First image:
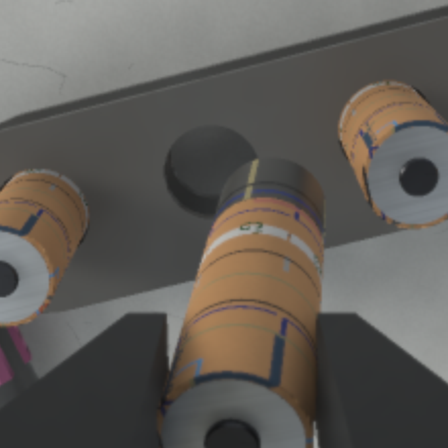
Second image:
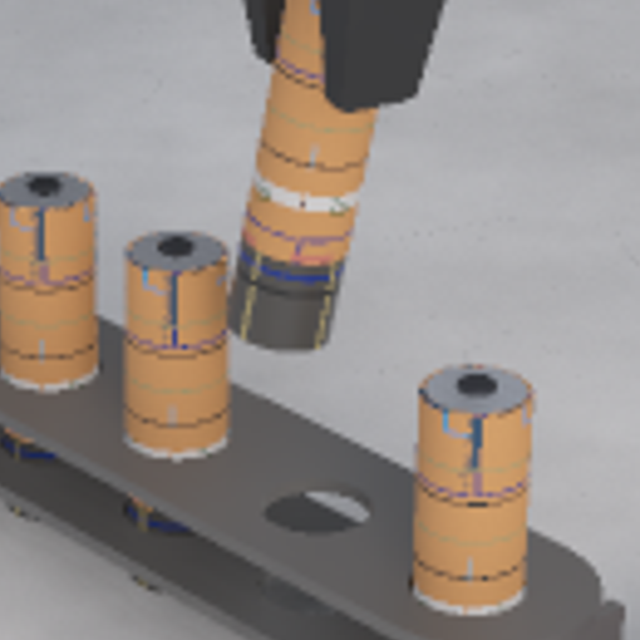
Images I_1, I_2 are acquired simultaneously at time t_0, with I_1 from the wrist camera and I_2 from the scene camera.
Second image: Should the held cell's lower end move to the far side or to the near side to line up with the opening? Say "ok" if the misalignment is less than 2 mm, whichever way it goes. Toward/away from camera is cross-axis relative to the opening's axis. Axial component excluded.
Near side
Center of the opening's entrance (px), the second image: (316, 505)
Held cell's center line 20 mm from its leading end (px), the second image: (298, 224)
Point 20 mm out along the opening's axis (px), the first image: (208, 200)
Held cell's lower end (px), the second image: (277, 328)
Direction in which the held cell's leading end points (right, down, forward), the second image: [-0.15, 0.87, 0.47]
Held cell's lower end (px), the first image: (273, 206)
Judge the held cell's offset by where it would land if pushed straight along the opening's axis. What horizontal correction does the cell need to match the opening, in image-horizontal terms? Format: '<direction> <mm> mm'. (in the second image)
right 7 mm
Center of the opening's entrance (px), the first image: (212, 173)
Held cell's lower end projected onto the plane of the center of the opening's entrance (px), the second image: (275, 479)
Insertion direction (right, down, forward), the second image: [0.01, 0.89, 0.45]
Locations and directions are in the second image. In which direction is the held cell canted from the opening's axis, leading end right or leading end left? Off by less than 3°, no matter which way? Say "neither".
Left
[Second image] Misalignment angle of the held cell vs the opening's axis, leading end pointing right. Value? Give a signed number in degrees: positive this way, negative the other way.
-9.4
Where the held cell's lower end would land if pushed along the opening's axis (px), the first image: (268, 165)
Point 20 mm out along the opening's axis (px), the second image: (318, 403)
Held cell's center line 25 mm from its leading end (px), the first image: (261, 274)
